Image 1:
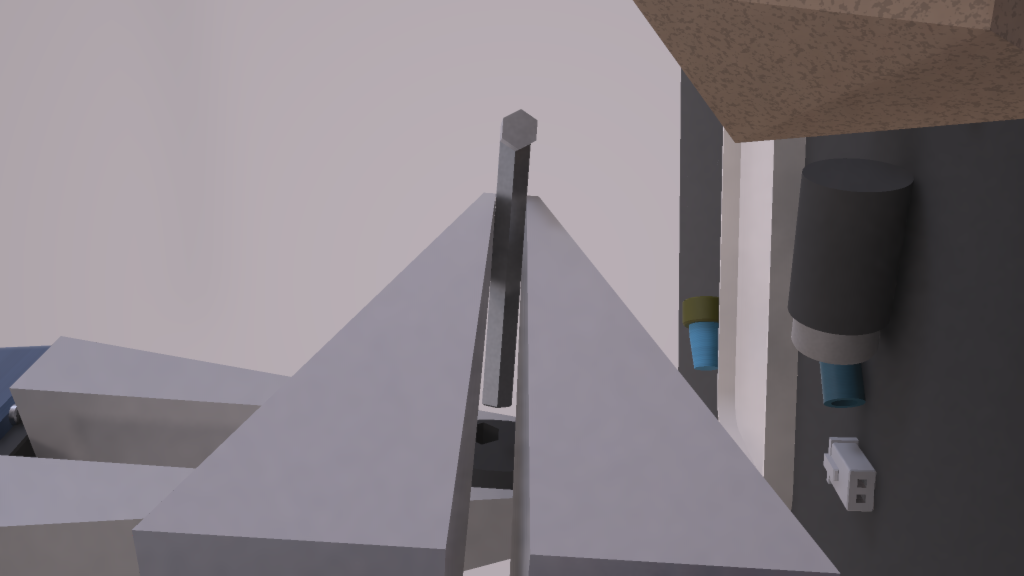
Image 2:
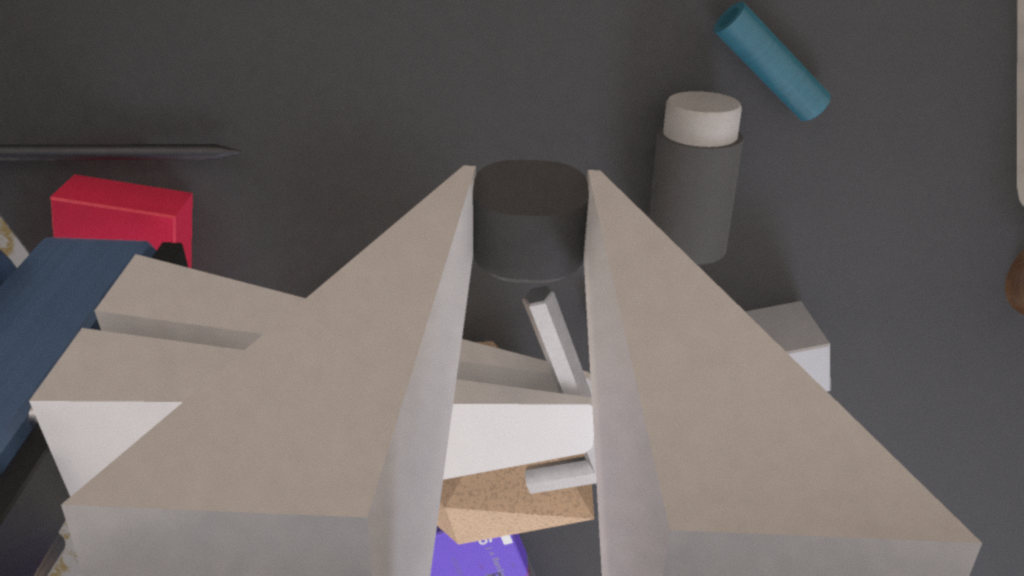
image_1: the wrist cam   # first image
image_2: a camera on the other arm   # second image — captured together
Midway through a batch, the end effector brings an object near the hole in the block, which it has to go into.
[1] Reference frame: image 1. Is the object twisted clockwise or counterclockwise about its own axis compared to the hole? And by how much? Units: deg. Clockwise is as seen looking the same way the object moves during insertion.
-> 2° counterclockwise
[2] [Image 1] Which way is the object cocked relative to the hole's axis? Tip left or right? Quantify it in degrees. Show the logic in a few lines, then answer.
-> Tip at (496, 404)
50 mm back along its center line: (514, 147)
If it were straight, that would be at (512, 161)
The difference has a component of 2.4 px right
At about 5.57 px/mm, that's 2.4 / 5.57 = 0.4 mm
Its back end leans asin(0.4 / 50) = 0° that way
Answer: 0°
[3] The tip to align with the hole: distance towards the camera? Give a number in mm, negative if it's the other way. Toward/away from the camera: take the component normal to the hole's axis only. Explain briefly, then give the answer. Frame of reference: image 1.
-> Image 1: tip at (496, 404), hole at (482, 433)
Image 2: tip at (537, 294), hole at (544, 268)
Let g be the gap along the axis, d the offset away from image 1's camera, and s the offset to the right in image 1
s ≈ 2.4 mm
In image 1 it looks 5.8 mm out along the axis: 0.8 g + 0.6 d - 0.01 s = 5.8
In image 2 it looks -1.2 mm across the axis (right is positive): 1.0 d - 0.01 s = -1.2
Solving: g = 8.2 mm, d = -1.2 mm
Answer: -1.2
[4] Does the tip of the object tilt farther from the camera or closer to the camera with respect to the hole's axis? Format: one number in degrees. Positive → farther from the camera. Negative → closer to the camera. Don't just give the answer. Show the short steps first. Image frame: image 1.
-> If it were straight, the object would be seen about 55° from end-on
It's seen about 74° from end-on
Its back end leans 74 - 55 = 19° farther from the camera, so its tip points closer to the camera
Answer: -19
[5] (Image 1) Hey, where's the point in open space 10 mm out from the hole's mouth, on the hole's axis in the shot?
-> (485, 392)
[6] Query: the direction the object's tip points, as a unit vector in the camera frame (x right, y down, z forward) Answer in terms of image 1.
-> [-0.07, 0.99, 0.13]
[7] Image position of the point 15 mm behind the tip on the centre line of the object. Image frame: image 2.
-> (558, 349)
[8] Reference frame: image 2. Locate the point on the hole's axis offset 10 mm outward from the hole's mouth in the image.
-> (542, 309)
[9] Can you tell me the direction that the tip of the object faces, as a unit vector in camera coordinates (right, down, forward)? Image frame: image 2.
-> [-0.31, -0.78, -0.55]
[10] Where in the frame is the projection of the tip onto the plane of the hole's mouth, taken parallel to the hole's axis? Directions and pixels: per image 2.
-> (539, 260)
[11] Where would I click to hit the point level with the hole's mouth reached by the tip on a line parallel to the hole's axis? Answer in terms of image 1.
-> (494, 437)
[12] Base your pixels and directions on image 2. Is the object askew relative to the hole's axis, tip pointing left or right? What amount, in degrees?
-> 19° left
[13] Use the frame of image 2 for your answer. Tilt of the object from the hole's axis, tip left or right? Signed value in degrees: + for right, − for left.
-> -19
